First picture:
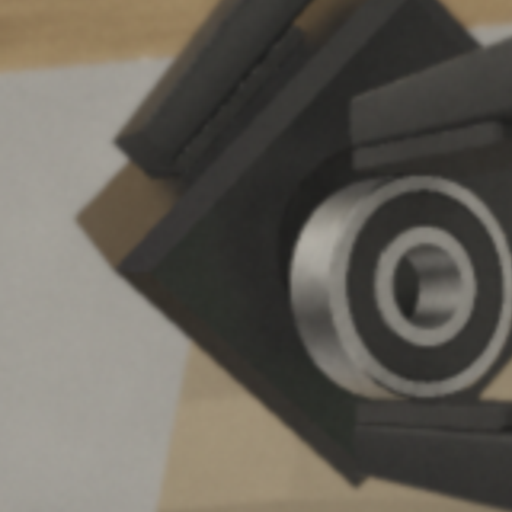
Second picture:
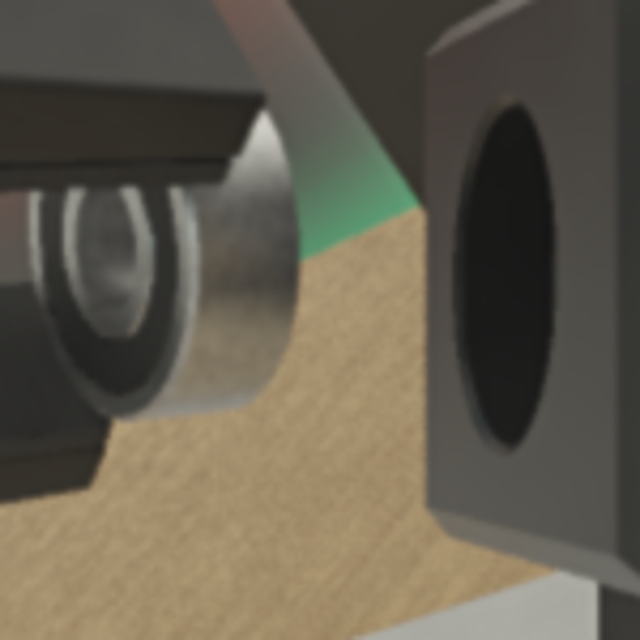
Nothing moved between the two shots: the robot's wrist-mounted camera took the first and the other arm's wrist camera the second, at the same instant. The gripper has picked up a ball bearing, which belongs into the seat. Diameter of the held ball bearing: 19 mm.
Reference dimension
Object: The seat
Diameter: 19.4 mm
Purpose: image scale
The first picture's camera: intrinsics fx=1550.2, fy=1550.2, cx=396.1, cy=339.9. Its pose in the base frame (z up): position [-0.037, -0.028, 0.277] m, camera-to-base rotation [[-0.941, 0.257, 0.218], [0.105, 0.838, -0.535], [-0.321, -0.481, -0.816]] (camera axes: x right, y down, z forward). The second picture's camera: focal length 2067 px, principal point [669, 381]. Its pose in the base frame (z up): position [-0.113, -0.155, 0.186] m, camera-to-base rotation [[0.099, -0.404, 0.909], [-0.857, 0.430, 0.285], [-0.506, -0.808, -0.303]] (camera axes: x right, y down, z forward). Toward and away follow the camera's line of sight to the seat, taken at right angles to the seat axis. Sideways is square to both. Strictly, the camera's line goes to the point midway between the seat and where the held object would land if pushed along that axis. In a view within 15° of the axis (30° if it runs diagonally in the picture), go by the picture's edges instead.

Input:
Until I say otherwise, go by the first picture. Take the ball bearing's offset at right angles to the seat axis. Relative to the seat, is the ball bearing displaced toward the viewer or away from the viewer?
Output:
Toward the viewer
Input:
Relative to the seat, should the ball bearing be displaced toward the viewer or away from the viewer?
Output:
Away from the viewer
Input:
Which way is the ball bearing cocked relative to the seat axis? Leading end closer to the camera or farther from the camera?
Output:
closer
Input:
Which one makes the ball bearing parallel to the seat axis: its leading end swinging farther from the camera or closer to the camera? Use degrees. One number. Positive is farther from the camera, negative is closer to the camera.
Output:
11
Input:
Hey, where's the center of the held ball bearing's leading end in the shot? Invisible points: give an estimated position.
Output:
[385, 289]
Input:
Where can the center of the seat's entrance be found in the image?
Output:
[379, 247]
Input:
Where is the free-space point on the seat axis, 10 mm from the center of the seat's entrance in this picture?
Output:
[410, 261]
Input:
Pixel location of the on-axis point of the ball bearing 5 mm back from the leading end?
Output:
[418, 286]
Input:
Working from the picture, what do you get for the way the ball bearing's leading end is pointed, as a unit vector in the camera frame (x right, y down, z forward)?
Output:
[-0.56, 0.01, 0.83]
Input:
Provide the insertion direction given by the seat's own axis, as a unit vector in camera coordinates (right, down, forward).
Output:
[-0.29, -0.19, 0.94]
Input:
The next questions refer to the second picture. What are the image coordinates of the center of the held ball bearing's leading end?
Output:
[209, 240]
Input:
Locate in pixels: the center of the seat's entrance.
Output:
[500, 276]
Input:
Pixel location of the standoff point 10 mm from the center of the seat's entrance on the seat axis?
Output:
[325, 272]
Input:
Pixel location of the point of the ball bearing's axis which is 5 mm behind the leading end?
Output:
[126, 245]
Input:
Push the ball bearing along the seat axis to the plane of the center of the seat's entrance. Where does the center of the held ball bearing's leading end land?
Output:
[482, 247]
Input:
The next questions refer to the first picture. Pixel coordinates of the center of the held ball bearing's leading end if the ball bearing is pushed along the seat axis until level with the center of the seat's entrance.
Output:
[340, 262]
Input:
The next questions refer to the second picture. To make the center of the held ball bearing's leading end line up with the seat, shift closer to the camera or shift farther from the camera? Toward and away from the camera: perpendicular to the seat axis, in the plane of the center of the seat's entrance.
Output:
closer
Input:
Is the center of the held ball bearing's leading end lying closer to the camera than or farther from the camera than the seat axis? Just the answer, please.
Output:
farther
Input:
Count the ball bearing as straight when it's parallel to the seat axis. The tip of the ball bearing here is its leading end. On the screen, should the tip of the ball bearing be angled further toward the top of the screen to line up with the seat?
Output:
No
